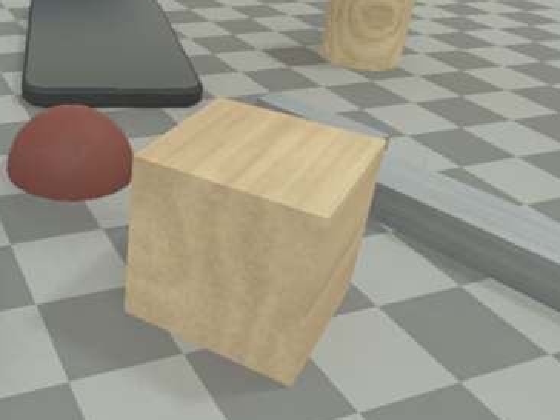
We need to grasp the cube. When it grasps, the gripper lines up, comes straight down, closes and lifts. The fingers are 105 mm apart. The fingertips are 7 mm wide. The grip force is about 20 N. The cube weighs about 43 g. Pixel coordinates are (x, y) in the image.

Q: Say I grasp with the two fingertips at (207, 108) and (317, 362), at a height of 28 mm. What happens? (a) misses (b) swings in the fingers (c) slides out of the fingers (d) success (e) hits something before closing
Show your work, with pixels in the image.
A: Way in: clear.
The fingers overlap it by 14 mm from their tips.
Width at the pads: 56 mm
Once gripped, the pads press on it about 10° from head-on.
Weight: about 43 g
Center of mass: (251, 228), 3 mm horizontally from the middle of where it's gripped
The pads can hold that.
Answer: d
